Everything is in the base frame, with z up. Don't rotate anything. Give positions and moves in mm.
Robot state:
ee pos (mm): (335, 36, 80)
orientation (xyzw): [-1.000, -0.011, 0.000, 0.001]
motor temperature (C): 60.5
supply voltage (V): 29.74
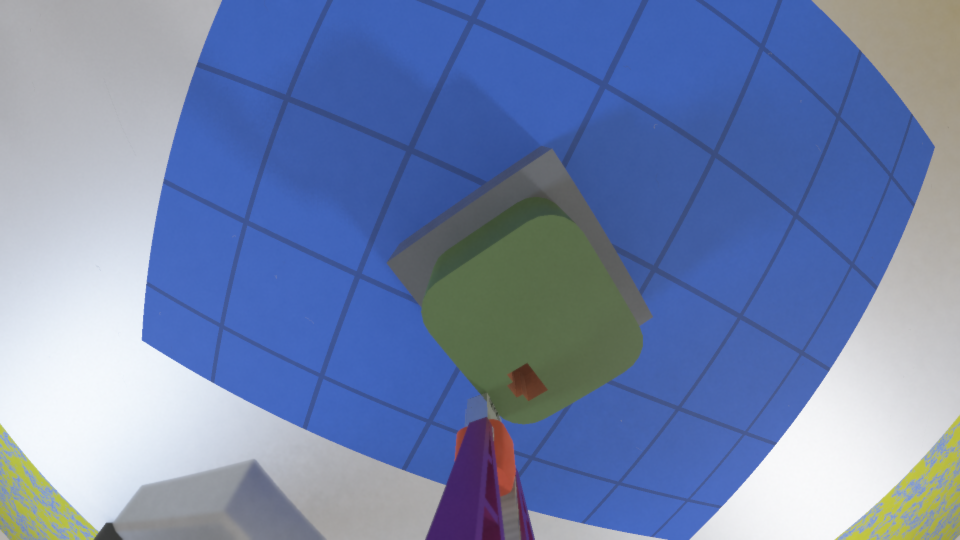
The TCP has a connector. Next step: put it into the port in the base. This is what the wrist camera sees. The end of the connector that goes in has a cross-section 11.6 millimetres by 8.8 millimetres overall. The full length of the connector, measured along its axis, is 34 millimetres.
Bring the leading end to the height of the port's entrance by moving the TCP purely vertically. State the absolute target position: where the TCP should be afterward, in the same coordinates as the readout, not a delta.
(335, 36, 80)
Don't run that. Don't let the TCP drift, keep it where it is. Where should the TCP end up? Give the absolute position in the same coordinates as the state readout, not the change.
(335, 36, 80)
